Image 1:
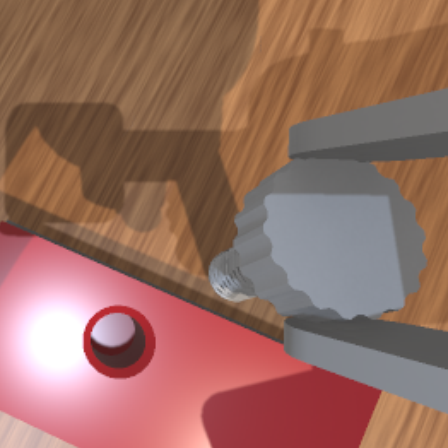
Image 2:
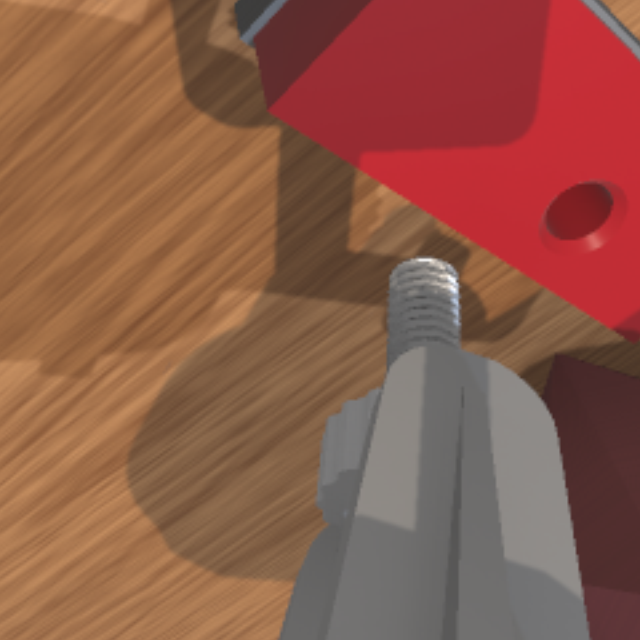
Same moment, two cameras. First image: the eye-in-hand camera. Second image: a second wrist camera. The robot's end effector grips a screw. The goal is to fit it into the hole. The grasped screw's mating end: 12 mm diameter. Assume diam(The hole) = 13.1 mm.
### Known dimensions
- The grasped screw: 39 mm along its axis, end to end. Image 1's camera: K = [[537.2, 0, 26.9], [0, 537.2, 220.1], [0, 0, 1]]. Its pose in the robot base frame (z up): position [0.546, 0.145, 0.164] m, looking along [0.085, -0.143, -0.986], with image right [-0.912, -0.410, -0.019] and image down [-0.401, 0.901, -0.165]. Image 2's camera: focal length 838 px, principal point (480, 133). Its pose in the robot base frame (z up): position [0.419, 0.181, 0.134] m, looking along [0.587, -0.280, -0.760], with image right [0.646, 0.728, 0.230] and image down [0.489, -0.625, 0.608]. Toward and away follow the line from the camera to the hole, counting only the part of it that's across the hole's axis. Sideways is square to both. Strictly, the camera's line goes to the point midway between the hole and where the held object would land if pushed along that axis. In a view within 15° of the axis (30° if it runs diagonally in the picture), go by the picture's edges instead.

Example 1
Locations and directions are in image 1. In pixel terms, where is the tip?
(231, 276)
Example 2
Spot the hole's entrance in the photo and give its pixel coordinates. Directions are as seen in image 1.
(118, 341)
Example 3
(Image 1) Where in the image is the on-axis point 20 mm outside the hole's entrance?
(130, 356)
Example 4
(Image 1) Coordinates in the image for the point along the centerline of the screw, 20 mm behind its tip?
(280, 257)
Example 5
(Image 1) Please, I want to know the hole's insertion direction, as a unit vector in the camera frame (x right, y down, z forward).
[0.06, 0.08, 1.00]
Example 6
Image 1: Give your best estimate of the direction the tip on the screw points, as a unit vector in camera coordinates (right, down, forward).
[-0.13, 0.29, 0.95]
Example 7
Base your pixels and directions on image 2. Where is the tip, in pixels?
(424, 277)
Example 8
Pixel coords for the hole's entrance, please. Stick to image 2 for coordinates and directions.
(583, 219)
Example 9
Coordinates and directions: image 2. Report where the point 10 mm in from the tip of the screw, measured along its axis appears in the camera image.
(423, 327)
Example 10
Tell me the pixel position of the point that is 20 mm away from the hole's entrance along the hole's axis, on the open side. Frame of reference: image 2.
(633, 297)
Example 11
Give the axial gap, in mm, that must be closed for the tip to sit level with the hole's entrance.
1.8 mm
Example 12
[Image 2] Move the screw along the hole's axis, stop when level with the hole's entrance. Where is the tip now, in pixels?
(421, 270)
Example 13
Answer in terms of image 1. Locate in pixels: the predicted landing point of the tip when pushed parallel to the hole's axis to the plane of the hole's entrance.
(228, 276)
